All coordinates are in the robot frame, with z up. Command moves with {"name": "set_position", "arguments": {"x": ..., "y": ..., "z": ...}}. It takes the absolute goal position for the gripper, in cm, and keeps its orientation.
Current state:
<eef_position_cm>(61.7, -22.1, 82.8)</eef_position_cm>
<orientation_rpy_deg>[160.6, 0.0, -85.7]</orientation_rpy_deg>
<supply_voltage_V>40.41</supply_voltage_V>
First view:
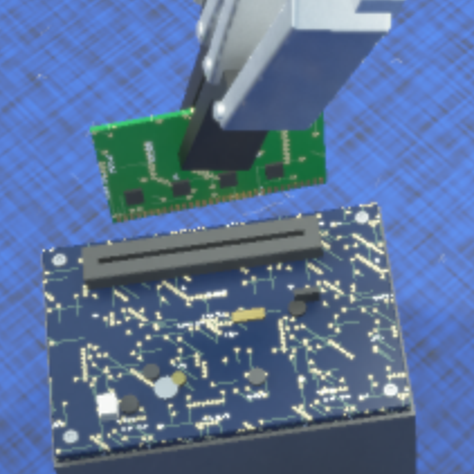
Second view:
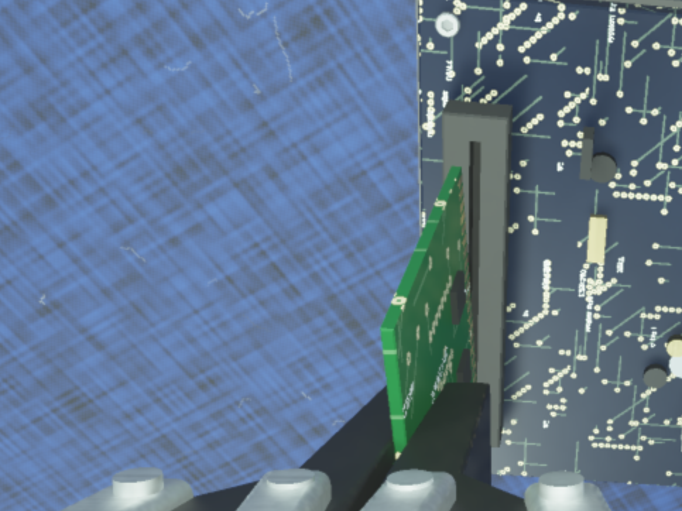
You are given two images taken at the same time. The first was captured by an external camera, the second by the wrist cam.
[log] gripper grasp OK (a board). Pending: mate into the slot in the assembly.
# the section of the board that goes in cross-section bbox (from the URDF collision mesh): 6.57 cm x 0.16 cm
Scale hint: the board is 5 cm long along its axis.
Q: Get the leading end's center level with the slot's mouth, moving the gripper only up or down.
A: {"name": "set_position", "arguments": {"x": 61.7, "y": -22.1, "z": 79.6}}

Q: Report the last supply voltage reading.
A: 40.41 V

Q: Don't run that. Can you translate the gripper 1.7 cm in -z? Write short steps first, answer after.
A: Now at (61.7, -22.1, 82.8)
Move by (0.0, 0.0, -1.7)
x: 61.7 + 0.0 = 61.7
y: -22.1 + 0.0 = -22.1
z: 82.8 - 1.7 = 81.1
Answer: {"name": "set_position", "arguments": {"x": 61.7, "y": -22.1, "z": 81.1}}
